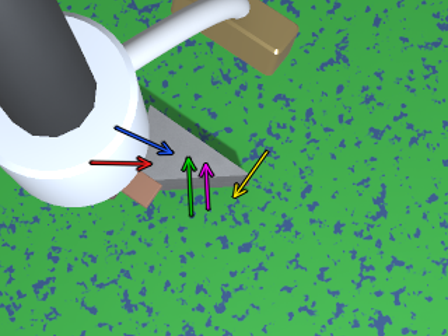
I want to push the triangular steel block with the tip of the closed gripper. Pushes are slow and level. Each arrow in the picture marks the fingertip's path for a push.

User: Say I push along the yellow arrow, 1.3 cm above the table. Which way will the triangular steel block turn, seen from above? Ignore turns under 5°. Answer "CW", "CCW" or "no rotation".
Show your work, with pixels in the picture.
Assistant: The push goes from (266, 151) to (234, 196).
In the picture, it goes mostly down.
The center of mass is at (176, 159).
The push's line passes right of the center of mass.
Pushing down, right of the center of mass, turns it clockwise.
Answer: CW
